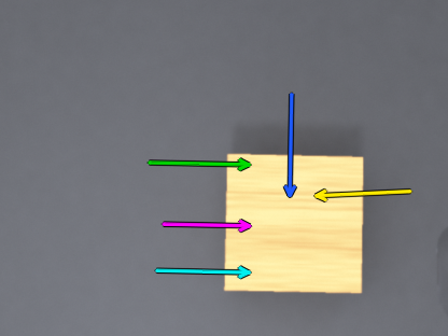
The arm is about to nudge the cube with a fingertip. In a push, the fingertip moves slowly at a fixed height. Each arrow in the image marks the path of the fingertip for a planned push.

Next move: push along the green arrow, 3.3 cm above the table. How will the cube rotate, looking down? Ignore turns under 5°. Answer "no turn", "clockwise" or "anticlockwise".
clockwise
